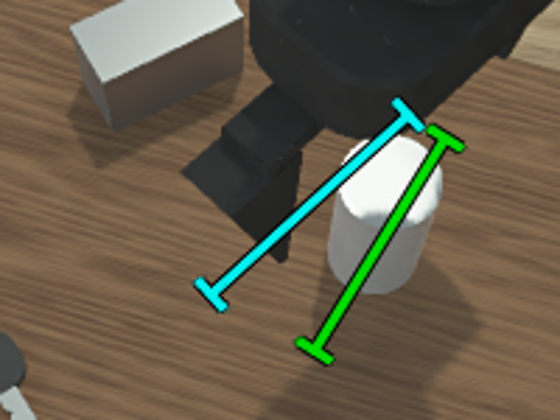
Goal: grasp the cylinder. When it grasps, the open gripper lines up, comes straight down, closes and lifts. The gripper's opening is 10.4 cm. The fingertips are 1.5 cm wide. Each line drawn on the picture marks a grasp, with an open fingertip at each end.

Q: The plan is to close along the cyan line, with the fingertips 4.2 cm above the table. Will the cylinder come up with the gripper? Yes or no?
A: No
